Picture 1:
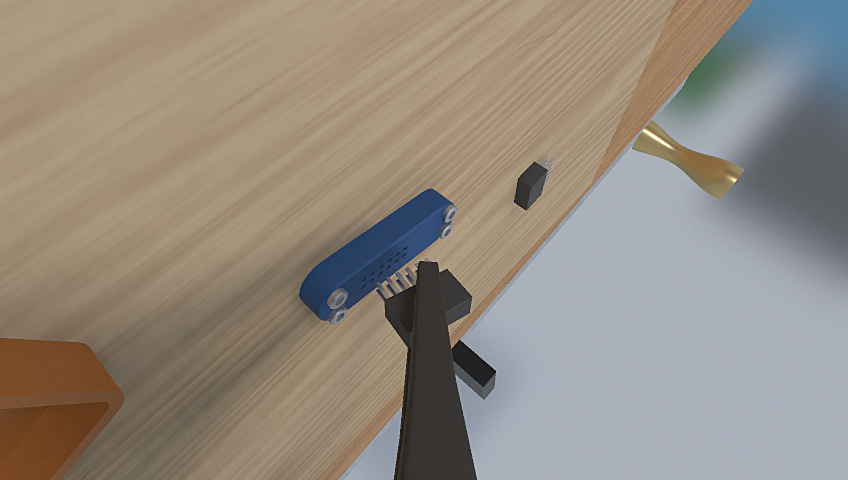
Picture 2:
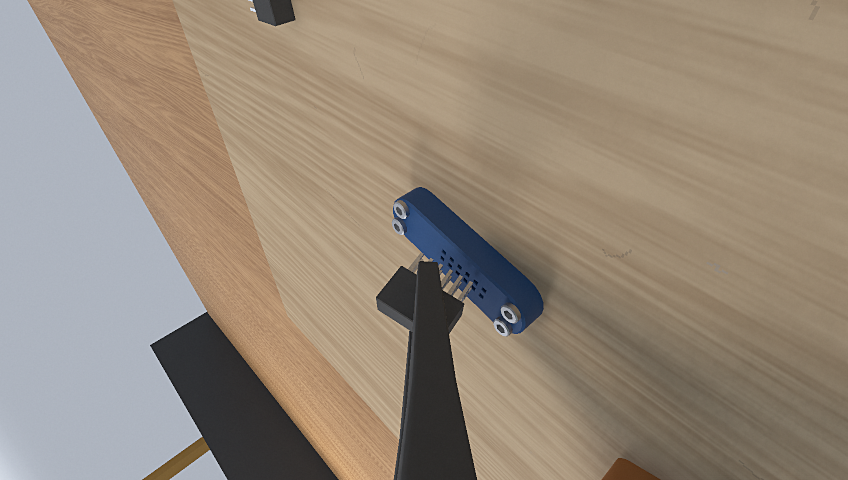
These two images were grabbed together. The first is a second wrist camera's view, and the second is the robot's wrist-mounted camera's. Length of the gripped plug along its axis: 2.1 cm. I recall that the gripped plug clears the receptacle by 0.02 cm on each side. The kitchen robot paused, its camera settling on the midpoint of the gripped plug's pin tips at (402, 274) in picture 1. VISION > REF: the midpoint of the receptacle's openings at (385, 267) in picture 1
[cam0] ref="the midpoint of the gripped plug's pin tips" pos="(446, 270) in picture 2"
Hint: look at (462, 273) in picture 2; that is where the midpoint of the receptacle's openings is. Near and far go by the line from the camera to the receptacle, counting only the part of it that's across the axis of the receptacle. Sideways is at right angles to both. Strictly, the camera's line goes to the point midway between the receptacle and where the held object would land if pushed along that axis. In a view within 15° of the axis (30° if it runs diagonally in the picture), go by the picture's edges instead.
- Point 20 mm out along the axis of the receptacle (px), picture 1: (433, 309)
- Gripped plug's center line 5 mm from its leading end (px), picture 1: (410, 285)
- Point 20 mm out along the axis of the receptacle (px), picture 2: (414, 309)
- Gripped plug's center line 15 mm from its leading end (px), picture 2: (418, 308)
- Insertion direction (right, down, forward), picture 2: [0.73, -0.49, 0.48]
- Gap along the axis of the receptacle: 4.5 mm
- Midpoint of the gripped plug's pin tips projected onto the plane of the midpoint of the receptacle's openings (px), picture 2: (456, 263)
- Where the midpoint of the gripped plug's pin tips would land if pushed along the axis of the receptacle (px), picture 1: (391, 265)

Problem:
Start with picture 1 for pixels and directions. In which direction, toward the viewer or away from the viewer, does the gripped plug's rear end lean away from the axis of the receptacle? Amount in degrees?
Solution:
13° toward

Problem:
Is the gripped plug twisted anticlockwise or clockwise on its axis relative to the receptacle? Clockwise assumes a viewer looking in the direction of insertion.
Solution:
Anticlockwise

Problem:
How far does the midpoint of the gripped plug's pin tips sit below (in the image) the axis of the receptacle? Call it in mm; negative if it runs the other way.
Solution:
-1.8

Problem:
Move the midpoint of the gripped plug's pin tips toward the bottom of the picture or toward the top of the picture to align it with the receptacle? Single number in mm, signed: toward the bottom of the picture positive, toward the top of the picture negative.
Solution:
+1.8

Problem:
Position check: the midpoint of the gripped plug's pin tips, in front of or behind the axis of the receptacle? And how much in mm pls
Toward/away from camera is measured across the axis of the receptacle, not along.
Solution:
3.4 mm behind

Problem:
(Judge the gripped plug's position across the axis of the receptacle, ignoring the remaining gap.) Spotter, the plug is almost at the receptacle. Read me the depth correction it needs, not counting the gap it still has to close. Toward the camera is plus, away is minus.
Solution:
+3.4 mm

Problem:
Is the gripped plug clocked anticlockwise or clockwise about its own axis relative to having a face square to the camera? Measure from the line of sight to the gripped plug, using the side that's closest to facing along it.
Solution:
Clockwise

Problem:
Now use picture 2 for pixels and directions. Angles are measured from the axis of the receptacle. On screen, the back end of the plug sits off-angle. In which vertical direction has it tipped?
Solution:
Down

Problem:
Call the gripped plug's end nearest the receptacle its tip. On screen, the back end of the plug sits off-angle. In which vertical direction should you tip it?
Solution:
Up
